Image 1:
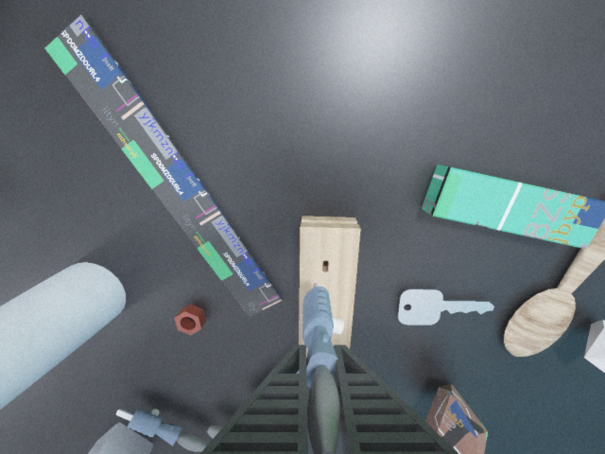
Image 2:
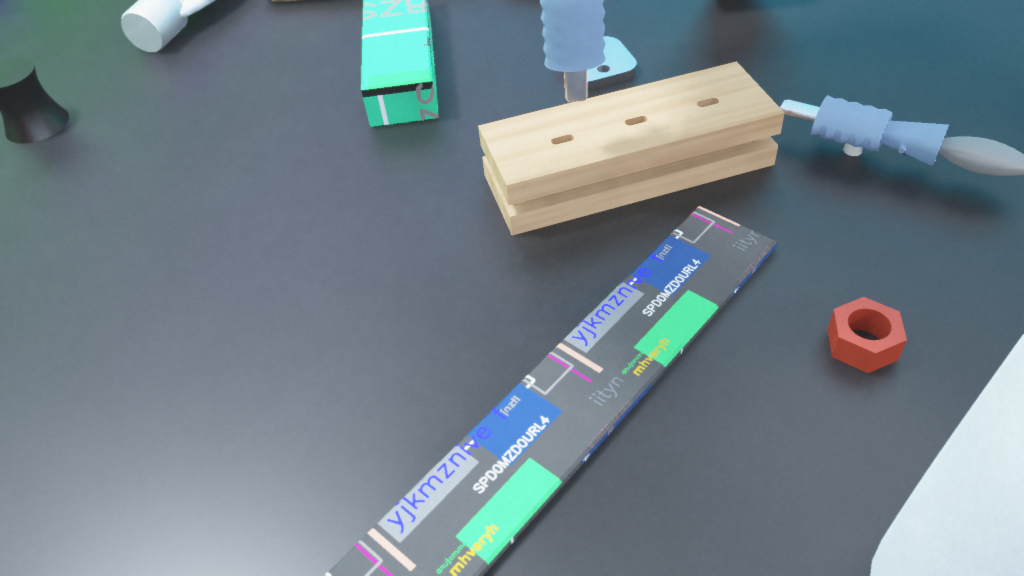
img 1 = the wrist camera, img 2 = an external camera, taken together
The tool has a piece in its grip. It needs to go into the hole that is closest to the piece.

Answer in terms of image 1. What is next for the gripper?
Swing the piece's rear end 2° left, pivoting on its tip. Roll it 15° counterclockwise, as seen from its rear end. Move the piece 4.5 mm right and 2.0 mm closer to the camera. Then guide it straight in.
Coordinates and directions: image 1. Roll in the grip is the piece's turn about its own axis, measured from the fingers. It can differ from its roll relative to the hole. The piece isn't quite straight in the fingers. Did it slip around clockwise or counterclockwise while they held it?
It slipped around clockwise, 16 degrees.
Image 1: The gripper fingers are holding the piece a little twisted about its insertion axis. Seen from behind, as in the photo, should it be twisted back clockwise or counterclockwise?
Counterclockwise
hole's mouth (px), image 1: (325, 266)
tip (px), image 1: (314, 287)
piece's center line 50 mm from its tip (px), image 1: (323, 415)
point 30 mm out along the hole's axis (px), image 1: (328, 308)
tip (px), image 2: (576, 99)
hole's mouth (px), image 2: (562, 139)
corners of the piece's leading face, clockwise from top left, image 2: (567, 98), (585, 96), (586, 100), (567, 102)
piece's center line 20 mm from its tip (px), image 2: (573, 17)
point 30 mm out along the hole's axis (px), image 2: (557, 26)
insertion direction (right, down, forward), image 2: [0.08, 0.68, 0.73]
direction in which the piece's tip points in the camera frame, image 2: [0.09, 0.70, 0.70]
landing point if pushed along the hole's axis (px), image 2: (577, 147)
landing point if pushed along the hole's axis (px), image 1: (315, 270)
